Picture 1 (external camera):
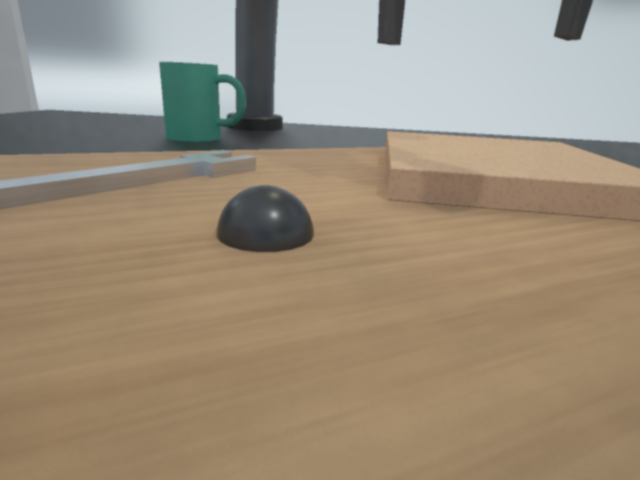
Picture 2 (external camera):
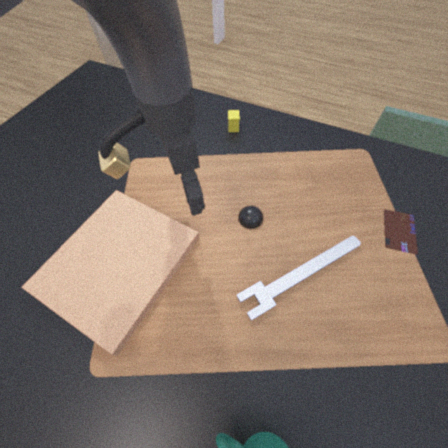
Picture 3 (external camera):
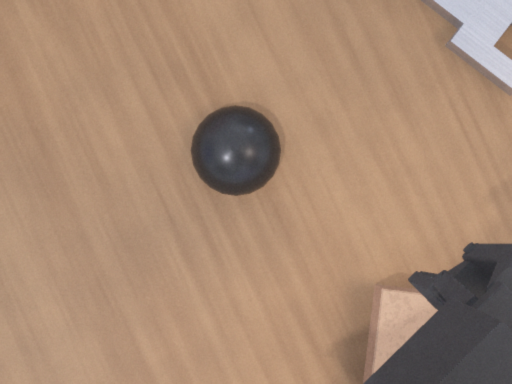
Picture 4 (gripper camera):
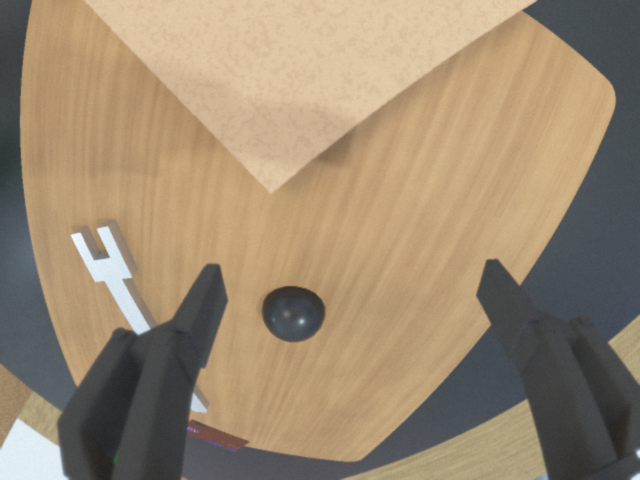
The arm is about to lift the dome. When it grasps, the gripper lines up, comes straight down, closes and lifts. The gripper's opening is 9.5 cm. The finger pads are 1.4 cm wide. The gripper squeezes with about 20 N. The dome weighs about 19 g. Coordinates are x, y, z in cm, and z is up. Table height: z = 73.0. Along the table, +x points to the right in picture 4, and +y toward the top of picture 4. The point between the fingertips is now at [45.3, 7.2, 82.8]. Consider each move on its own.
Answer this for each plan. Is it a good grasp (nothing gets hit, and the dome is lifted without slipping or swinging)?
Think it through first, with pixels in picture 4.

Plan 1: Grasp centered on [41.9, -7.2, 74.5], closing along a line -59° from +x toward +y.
Open fingertips: [259, 323] and [324, 385]
Their height above the table: 1.5 cm
Way in: a finger hits the dome at [267, 319].
Answer: No.

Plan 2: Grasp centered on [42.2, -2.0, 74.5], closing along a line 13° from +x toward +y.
Open fingertips: [235, 320] and [360, 301]
Their height above the table: 1.5 cm
Way in: clear.
The fingers overlap it by 0.9 cm from their tips.
They meet a corner or a slope.
That's too steep for friction to hold.
Answer: No.
